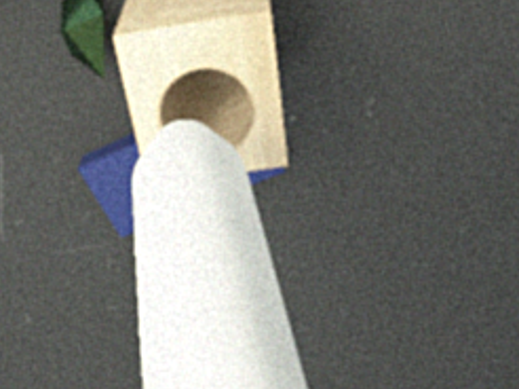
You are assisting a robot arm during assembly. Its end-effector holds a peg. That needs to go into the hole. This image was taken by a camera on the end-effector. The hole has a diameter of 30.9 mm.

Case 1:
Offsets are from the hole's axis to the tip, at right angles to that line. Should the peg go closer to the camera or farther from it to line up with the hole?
Farther

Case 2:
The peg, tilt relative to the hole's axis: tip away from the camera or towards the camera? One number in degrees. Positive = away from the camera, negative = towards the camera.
-1

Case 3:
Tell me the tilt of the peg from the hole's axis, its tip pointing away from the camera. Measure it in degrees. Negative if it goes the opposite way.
-1

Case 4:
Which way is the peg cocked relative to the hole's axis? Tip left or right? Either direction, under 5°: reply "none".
left

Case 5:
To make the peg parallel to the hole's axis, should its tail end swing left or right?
left

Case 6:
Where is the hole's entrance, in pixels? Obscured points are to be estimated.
(206, 115)

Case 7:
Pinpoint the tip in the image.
(184, 150)

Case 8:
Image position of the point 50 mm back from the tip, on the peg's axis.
(201, 251)

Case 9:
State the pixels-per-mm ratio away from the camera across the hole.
2.9

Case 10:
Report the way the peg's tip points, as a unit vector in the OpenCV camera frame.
[-0.08, -0.62, 0.78]

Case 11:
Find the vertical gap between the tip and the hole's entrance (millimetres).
35.4 mm

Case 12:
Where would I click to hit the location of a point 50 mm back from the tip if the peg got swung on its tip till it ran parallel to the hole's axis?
(173, 246)

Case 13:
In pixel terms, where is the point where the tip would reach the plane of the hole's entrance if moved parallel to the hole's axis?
(190, 100)
